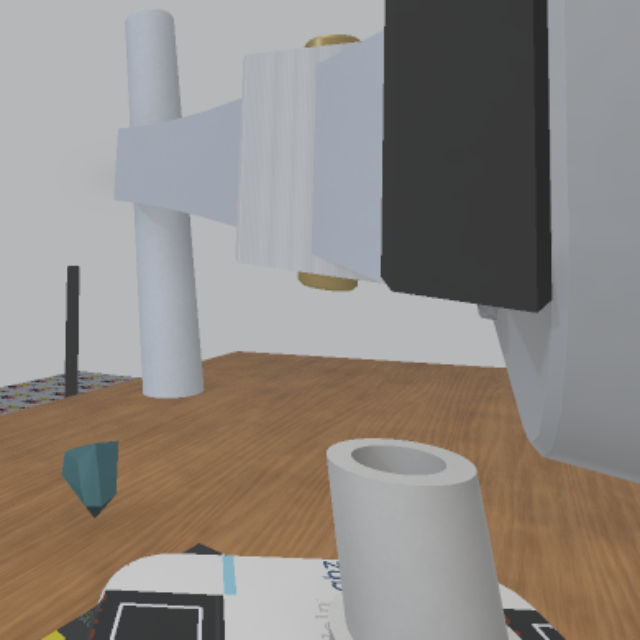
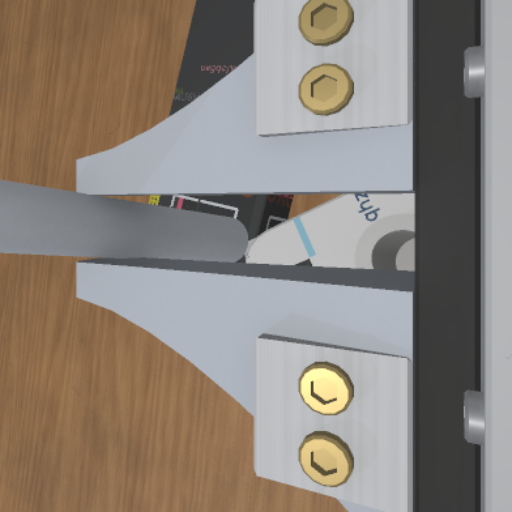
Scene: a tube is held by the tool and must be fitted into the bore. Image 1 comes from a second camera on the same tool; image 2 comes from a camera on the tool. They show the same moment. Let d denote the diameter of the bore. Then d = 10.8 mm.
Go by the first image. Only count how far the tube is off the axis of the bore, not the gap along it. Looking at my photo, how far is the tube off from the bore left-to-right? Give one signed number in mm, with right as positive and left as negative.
-31 mm

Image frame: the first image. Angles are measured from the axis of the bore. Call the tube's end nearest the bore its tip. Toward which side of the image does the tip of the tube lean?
Right

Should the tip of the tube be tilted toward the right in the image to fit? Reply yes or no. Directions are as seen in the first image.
no

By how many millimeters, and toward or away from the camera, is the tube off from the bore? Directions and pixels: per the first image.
14 mm away from the camera.

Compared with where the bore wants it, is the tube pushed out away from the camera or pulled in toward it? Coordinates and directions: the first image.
Pushed out

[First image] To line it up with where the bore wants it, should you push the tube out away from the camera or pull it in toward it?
Pull in
